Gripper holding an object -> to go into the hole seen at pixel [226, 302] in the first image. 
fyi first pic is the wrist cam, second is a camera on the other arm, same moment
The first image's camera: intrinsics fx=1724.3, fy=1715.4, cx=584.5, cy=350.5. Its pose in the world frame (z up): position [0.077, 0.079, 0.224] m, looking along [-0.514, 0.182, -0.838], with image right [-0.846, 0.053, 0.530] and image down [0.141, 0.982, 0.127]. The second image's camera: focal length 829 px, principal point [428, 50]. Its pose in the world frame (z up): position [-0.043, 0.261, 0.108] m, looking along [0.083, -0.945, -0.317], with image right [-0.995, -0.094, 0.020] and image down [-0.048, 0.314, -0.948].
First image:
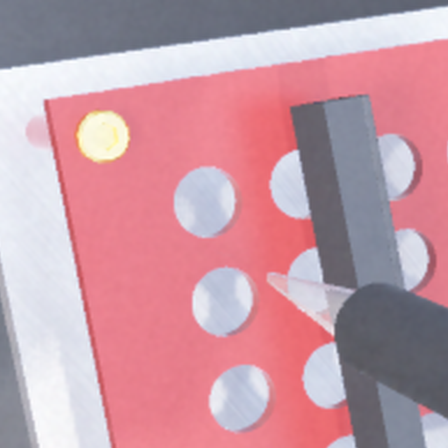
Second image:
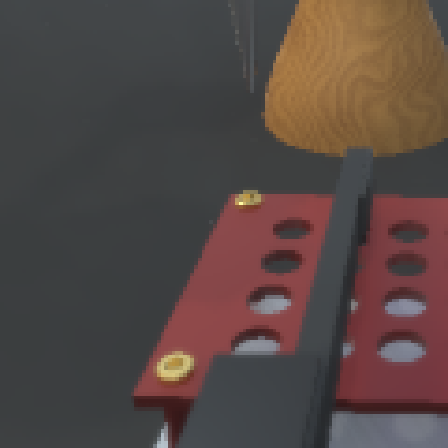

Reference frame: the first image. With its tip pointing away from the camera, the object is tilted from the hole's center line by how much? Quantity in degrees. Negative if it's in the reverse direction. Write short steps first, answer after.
Tip at [271, 278]
30 mm back along its center line: [389, 334]
If it were straight, that would be at [389, 306]
The difference has a component of 7.3 px further from the camera
At about 9.37 px/mm, that's 7.3 / 9.37 = 0.8 mm
Its tail end leans asin(0.8 / 30) = 2° that way, so its tip points nearer to the camera
Answer: -2

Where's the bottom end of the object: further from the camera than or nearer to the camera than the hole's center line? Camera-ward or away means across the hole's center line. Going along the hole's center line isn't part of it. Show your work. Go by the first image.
The first image: tip at [271, 278], hole at [226, 302]
The second image: tip at [251, 92], hole at [282, 261]
Let g be the gap along the axis, d the offset away from the first image's camera, and s the offset downward in the first image
s ≈ -4.2 mm
In the first image it looks 4.0 mm out along the axis: 0.36 g + 0.93 d + 0.02 s = 4.0
In the second image it looks 34.6 mm out along the axis: 0.84 g - 0.33 d - 0.43 s = 34.6
Solving: g = 35.4 mm, d = -9.3 mm
Answer: Nearer

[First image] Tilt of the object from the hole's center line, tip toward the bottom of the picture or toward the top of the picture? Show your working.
Tip at [271, 278]
30 mm back along its center line: [389, 334]
If it were straight, that would be at [389, 306]
The difference has a component of 26.9 px toward the bottom of the picture
At about 10.36 px/mm, that's 26.9 / 10.36 = 2.6 mm
Its tail end leans asin(2.6 / 30) = 5° that way, so its tip points toward the top of the picture
Answer: Up

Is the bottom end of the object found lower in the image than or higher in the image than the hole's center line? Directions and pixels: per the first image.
Higher
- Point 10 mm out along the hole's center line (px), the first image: [254, 310]
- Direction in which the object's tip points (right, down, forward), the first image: [-0.53, -0.22, 0.82]
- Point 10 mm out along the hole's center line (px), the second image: [280, 219]
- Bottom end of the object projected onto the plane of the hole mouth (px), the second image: [259, 240]
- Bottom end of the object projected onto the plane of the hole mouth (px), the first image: [167, 253]
